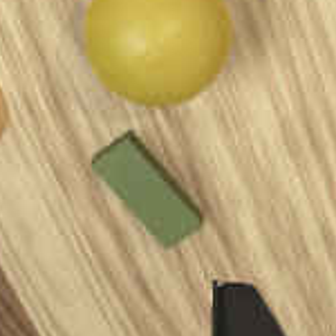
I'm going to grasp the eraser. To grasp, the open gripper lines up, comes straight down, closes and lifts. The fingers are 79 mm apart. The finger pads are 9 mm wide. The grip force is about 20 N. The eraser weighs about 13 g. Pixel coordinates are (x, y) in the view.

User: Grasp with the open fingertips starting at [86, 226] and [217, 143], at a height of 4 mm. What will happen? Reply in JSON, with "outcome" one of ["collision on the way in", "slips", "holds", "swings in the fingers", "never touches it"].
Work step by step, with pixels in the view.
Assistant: Way in: clear.
The fingers overlap it by 8 mm from their tips.
Width at the pads: 22 mm
Once gripped, the pads press on it head-on.
Weight: about 13 g
Center of mass: [148, 190], 1 mm horizontally from the middle of where it's gripped
The pads can hold that.
Answer: {"outcome": "holds"}
